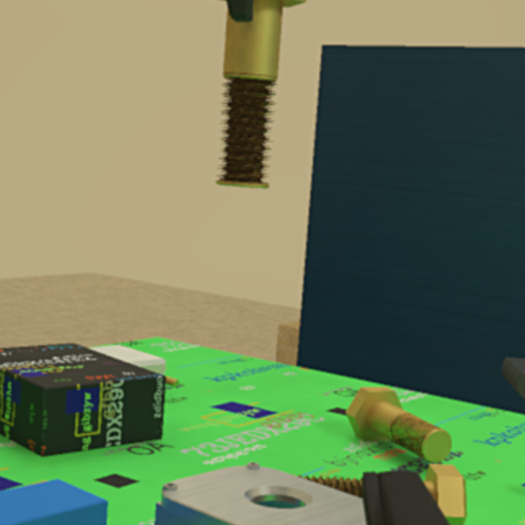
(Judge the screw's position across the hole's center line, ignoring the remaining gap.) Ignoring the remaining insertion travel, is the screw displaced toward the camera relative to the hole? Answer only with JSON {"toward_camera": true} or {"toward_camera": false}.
{"toward_camera": false}
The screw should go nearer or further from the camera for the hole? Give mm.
Nearer, 4 mm.
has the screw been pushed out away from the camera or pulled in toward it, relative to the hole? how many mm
pushed out away from the camera, 4 mm
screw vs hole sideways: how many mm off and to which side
17 mm, left
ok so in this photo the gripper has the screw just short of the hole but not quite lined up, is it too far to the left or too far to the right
too far to the left
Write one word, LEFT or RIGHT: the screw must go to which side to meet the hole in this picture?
RIGHT
